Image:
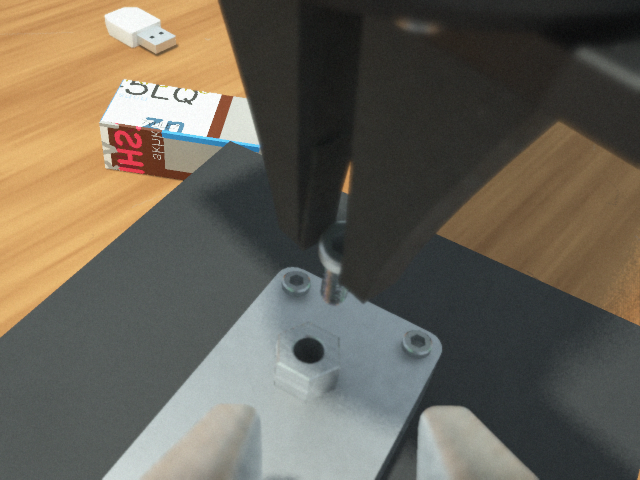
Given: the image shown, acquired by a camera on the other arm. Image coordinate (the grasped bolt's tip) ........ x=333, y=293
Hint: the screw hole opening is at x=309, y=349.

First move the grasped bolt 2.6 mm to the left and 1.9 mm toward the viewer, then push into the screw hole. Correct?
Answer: No. Swing the grasped bolt's tail end 23 degrees away from the viewer, pivoting on its tip. Then make that move, and guide it straight in.

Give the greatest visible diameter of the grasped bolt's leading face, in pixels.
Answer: 26 px

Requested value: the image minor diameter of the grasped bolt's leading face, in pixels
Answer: 25 px

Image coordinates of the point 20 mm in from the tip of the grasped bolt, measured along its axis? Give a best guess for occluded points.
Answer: x=342, y=255

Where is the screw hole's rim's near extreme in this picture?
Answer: x=306, y=362

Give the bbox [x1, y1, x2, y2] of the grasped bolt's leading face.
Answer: [320, 280, 346, 305]

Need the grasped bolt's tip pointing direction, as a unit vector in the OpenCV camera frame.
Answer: [-0.05, 0.37, 0.93]

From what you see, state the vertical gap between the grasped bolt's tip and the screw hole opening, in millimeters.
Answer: 15.9 mm

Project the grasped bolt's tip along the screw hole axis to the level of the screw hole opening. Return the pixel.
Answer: x=323, y=344

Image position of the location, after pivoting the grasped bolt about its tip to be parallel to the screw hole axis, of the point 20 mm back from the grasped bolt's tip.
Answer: x=349, y=214

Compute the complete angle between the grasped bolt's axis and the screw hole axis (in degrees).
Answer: 23 degrees
